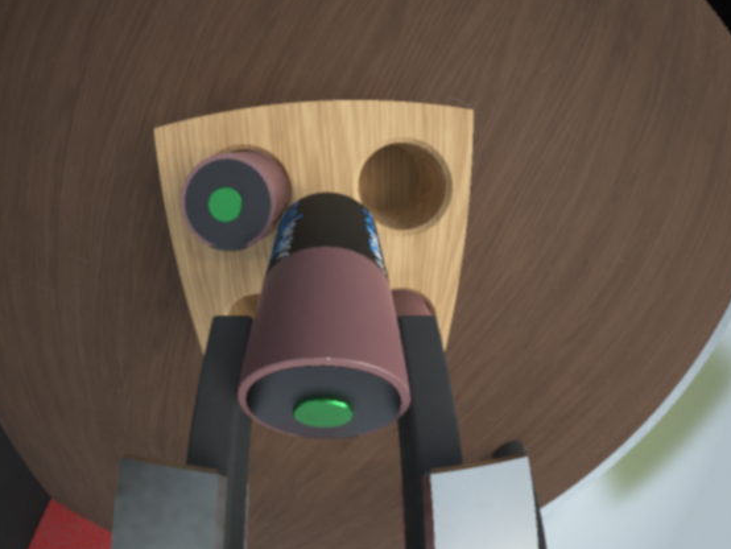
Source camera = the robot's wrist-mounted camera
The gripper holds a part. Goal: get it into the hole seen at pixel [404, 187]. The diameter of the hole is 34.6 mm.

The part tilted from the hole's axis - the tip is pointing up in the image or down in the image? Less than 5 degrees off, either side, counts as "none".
Up

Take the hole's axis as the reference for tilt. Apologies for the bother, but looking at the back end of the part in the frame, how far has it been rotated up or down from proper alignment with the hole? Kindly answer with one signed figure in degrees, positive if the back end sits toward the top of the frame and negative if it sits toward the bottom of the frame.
-14.3°

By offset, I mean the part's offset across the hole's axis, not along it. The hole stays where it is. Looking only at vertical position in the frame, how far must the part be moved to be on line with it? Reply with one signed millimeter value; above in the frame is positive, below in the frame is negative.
+16 mm

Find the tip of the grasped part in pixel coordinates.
[327, 237]

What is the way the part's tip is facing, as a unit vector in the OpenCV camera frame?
[0.02, -0.71, 0.71]

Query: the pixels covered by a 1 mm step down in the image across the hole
2.6

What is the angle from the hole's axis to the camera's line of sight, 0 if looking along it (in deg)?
15.2 degrees

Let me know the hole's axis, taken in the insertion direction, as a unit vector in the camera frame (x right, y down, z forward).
[0.02, -0.51, 0.86]

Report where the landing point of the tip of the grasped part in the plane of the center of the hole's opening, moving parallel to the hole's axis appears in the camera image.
[327, 225]
